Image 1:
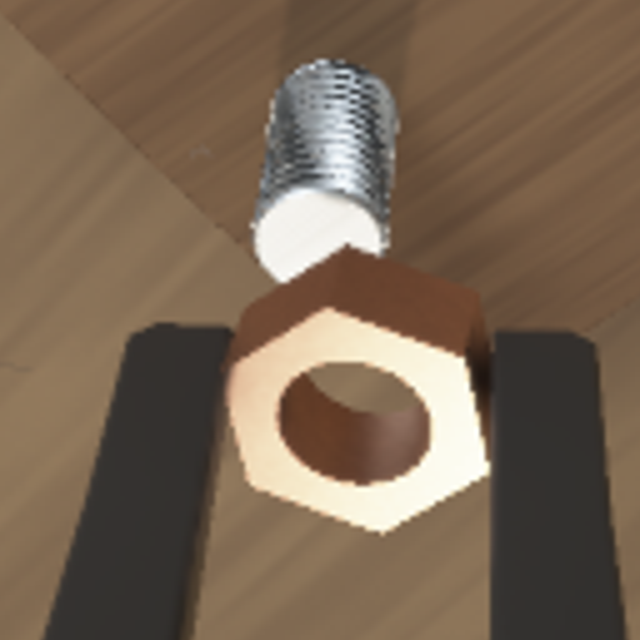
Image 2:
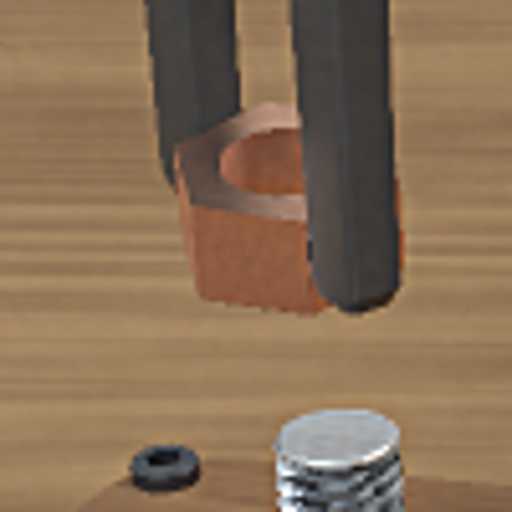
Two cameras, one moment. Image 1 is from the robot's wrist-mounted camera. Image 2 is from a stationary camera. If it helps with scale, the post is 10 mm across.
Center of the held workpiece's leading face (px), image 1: (373, 353)
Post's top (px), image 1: (318, 244)
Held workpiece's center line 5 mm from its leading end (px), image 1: (362, 394)
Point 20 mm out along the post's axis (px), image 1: (298, 412)
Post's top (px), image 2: (336, 434)
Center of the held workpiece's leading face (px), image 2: (293, 256)
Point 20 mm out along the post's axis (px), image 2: (319, 199)
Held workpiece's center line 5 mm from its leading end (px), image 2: (288, 200)
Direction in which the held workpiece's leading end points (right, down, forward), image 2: [0.04, 0.89, 0.46]
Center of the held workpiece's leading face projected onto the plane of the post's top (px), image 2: (304, 414)
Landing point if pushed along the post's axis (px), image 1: (382, 243)
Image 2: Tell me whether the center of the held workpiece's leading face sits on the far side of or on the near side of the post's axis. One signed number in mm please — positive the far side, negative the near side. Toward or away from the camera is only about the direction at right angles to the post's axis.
4
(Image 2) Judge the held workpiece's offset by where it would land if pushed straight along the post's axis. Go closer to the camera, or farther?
Closer.
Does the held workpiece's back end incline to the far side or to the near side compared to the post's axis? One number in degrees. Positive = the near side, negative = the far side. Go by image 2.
7
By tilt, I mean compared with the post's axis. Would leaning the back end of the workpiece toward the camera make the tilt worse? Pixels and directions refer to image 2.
Yes
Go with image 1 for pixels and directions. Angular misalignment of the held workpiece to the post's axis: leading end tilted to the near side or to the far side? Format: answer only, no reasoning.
Far side
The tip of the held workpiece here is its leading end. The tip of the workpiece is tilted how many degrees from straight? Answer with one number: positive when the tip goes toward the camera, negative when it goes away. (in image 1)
-2°
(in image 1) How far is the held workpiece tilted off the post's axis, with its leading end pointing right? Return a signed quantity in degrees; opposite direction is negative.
6
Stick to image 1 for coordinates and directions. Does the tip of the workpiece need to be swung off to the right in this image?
No.
